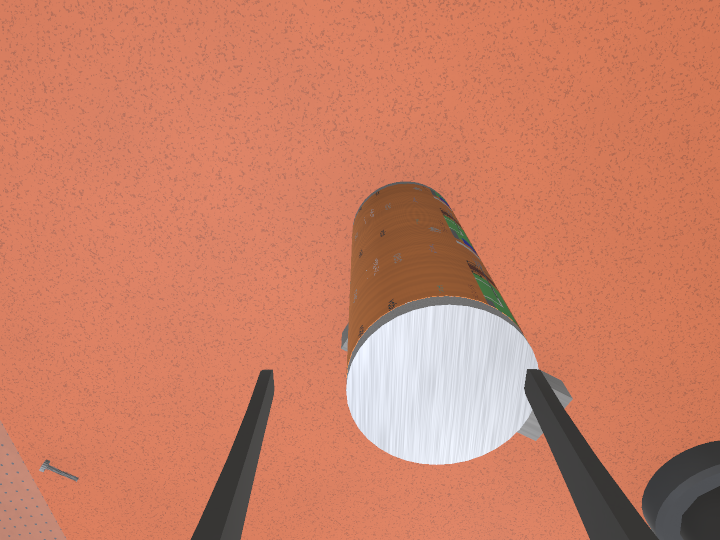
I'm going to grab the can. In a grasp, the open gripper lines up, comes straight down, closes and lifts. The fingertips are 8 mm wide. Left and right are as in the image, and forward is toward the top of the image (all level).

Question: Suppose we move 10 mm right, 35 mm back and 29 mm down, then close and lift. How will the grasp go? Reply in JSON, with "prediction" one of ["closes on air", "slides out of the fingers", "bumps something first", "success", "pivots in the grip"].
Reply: {"prediction": "slides out of the fingers"}
